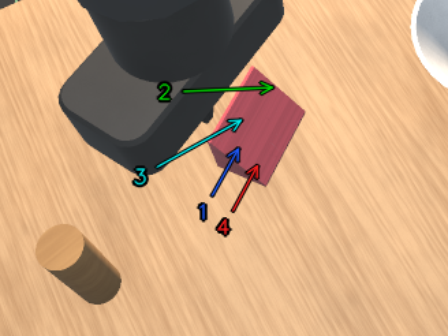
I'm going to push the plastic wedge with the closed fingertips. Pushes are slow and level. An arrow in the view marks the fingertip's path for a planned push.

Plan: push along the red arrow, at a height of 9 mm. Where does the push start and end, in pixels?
From [232, 211] to [257, 166]

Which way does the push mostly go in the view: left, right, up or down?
up

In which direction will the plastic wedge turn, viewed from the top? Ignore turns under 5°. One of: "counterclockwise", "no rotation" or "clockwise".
counterclockwise
